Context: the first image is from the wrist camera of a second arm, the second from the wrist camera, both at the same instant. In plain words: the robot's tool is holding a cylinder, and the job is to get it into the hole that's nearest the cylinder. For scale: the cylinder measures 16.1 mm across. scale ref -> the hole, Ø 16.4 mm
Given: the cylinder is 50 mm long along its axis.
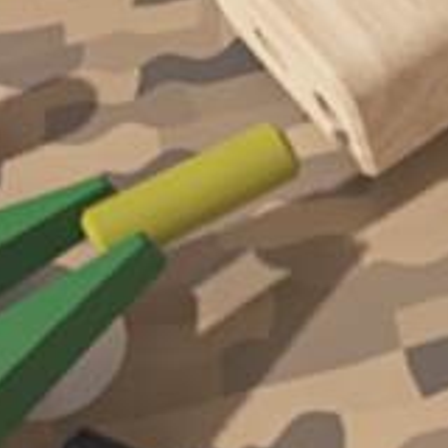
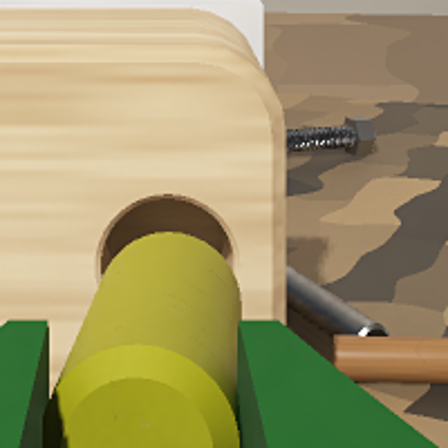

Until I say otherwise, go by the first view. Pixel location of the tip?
[288, 146]
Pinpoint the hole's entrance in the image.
[331, 119]
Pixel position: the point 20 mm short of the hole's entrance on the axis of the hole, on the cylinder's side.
[265, 161]
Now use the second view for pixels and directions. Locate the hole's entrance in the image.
[167, 266]
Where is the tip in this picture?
[170, 300]
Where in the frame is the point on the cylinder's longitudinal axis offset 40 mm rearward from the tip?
[145, 415]
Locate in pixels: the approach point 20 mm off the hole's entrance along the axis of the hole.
[170, 321]
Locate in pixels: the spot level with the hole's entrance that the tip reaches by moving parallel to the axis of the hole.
[168, 266]
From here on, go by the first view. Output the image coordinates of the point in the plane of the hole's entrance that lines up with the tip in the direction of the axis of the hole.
[331, 119]
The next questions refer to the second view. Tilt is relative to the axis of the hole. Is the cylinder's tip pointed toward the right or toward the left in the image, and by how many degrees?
Toward the right, 4°
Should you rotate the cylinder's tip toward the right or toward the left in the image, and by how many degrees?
Toward the left, 4°
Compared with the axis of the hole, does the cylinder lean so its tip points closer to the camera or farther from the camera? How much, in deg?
farther, 4 degrees
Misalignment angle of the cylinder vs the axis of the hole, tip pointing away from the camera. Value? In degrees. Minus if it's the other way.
4
